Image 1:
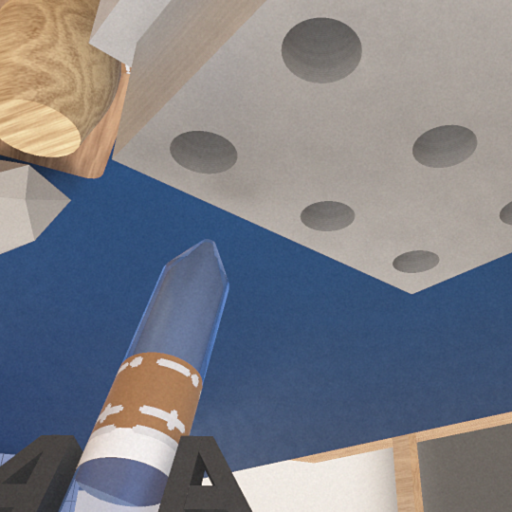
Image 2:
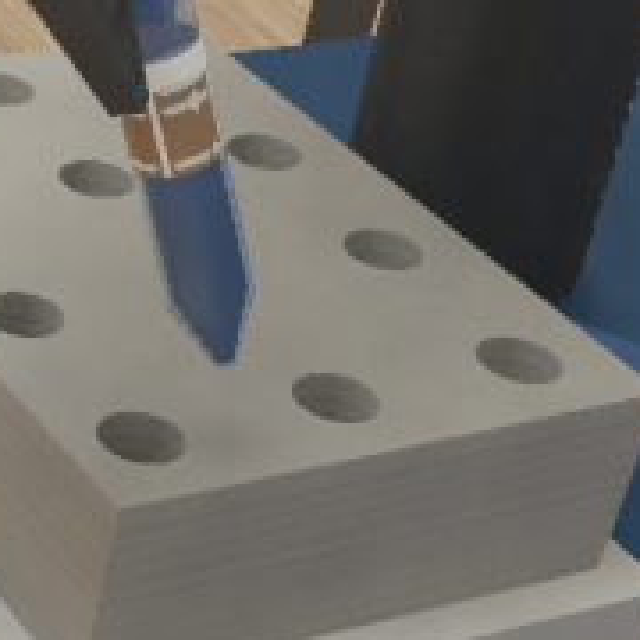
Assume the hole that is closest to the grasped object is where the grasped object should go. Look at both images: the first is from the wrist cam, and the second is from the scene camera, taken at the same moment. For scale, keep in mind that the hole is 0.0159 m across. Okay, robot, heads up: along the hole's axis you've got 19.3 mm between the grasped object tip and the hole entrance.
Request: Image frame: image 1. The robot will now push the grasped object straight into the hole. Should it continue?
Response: Not yet. Tilt the grasped object's back end 9° right and 20° away from the camera, pivoting on its tip. Move the grasped object 3.1 mm left and 10.6 mm towards the camera. Then slide it straight in.
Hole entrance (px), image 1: [204, 153]
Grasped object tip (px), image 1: [208, 245]
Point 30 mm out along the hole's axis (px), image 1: [192, 261]
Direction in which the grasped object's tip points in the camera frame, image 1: [0.01, -0.63, 0.78]
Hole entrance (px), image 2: [141, 437]
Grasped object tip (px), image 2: [225, 362]
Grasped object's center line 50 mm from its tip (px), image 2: [165, 102]
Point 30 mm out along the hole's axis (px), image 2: [173, 293]
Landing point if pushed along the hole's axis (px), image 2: [203, 454]
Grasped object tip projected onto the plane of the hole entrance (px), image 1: [214, 181]
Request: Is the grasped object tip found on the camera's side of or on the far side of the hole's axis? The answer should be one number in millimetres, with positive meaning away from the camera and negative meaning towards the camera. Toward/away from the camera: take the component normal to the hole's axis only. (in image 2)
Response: -0.7
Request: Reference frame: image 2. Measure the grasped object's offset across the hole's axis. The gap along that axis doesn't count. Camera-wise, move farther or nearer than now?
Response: Farther
